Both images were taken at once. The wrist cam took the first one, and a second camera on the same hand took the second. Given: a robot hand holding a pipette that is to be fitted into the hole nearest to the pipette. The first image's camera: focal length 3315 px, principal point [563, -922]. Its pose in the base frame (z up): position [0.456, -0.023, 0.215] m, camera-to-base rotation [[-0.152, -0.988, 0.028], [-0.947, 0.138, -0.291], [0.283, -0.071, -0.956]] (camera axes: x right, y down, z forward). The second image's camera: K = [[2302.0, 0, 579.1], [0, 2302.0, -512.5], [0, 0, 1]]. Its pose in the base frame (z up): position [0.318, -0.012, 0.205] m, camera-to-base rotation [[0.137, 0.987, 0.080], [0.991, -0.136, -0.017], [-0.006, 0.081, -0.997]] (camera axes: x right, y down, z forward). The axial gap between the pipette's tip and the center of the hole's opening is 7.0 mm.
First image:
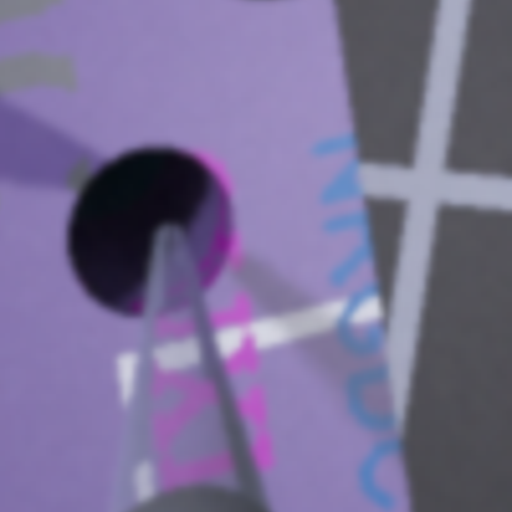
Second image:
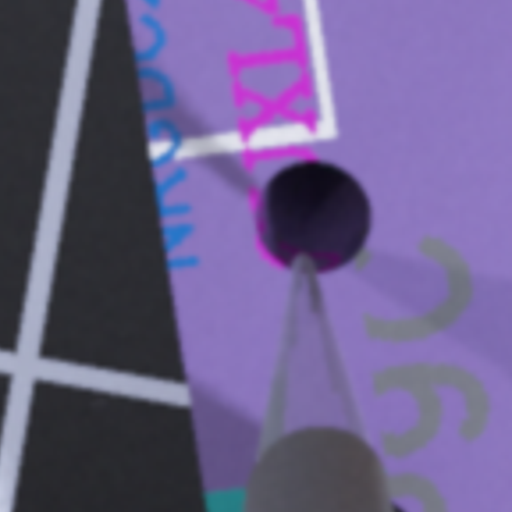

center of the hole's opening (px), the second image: [313, 217]
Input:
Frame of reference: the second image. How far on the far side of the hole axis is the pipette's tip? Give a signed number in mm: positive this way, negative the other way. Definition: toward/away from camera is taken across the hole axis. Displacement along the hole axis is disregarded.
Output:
1.3
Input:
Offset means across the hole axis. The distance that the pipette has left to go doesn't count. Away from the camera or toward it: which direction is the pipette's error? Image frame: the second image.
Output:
Away from the camera.
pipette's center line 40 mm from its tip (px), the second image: [315, 461]
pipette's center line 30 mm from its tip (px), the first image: [184, 447]
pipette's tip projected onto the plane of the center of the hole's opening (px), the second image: [312, 231]
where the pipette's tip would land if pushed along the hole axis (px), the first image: [151, 209]
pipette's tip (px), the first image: [170, 239]
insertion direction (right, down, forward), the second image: [0.01, -0.08, 1.00]
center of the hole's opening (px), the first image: [150, 231]
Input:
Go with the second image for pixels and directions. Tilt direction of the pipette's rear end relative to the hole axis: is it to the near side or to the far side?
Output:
near side
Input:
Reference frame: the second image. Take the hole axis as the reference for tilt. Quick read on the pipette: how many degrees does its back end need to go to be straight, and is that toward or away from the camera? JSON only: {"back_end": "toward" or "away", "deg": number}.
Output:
{"back_end": "away", "deg": 7}
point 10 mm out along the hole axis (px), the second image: [298, 264]
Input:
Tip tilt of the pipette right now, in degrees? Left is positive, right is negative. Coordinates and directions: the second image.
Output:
+7°
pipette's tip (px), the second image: [302, 264]
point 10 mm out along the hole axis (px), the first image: [178, 276]
